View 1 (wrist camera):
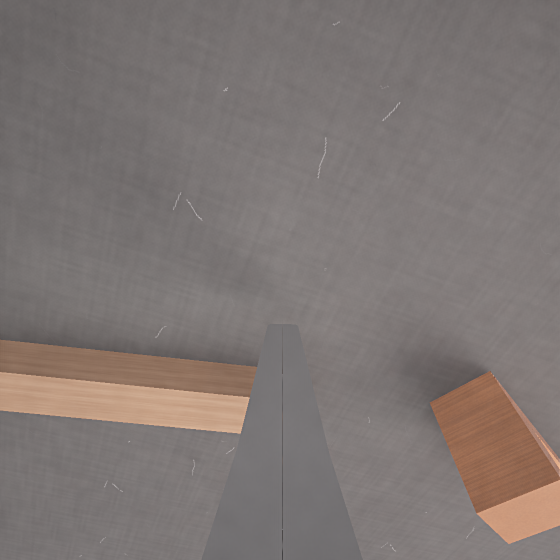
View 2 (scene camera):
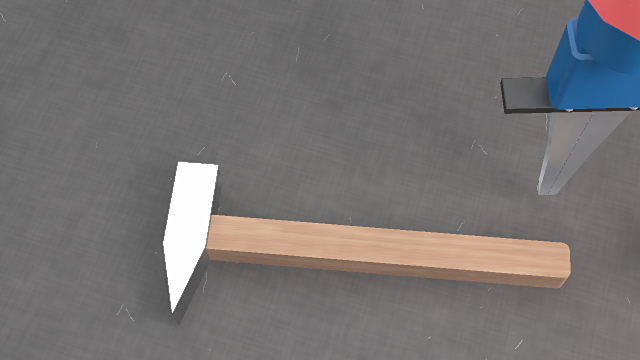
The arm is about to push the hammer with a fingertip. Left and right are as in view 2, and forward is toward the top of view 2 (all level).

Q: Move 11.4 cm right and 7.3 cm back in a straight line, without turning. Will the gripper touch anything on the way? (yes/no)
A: yes
